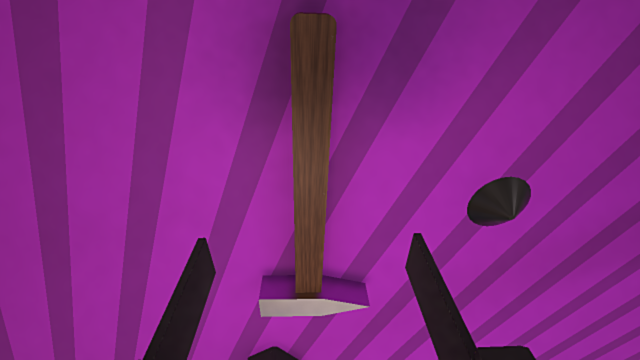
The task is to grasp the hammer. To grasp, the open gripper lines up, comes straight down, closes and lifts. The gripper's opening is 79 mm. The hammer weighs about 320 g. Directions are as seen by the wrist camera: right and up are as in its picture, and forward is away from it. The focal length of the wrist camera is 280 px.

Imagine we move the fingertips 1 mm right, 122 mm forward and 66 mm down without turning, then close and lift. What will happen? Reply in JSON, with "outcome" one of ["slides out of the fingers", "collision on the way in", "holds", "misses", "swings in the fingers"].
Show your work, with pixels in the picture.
Open fingertips: (269, 295) and (363, 292)
Their height above the table: 12 mm
Way in: a finger hits the hammer at (368, 306).
Answer: {"outcome": "collision on the way in"}

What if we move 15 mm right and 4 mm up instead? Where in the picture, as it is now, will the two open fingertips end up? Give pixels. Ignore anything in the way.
(249, 246) and (446, 241)

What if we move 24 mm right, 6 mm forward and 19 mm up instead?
(274, 206) and (460, 203)

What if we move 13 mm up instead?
(211, 223) and (408, 219)

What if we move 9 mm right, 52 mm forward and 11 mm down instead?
(261, 250) and (395, 247)

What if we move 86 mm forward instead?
(258, 222) and (370, 220)

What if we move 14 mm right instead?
(247, 255) and (444, 251)
